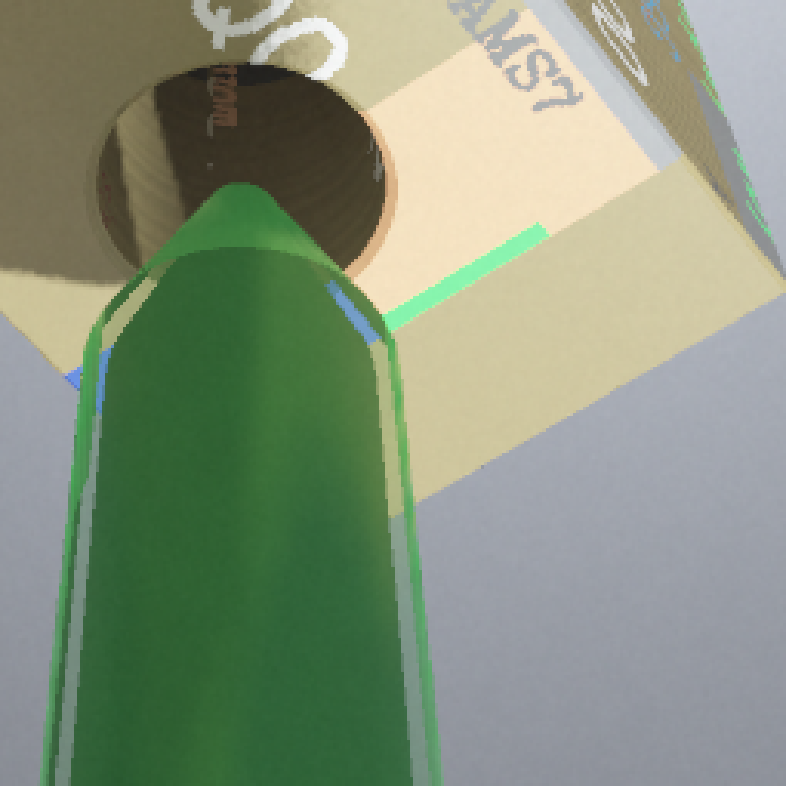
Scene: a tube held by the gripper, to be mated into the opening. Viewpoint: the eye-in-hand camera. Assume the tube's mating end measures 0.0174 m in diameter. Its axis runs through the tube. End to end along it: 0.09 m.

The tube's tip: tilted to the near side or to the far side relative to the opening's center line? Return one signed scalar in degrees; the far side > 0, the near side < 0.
0
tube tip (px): (240, 212)
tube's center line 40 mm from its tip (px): (241, 731)
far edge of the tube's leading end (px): (240, 242)
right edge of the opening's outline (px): (387, 193)
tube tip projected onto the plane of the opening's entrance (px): (240, 194)
